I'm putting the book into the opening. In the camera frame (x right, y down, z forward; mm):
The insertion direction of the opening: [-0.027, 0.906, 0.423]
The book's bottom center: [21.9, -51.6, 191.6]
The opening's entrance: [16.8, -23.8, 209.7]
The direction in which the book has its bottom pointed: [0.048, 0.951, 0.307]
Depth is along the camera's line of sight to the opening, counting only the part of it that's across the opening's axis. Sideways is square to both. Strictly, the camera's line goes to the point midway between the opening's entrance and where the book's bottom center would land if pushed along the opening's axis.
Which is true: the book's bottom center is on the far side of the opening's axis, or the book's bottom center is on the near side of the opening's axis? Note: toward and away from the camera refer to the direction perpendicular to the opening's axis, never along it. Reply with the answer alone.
near side

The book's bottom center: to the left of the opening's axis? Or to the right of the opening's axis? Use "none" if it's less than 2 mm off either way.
right

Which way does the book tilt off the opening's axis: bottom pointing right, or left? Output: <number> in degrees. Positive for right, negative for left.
+5

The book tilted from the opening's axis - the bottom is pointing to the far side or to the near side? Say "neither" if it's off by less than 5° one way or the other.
near side
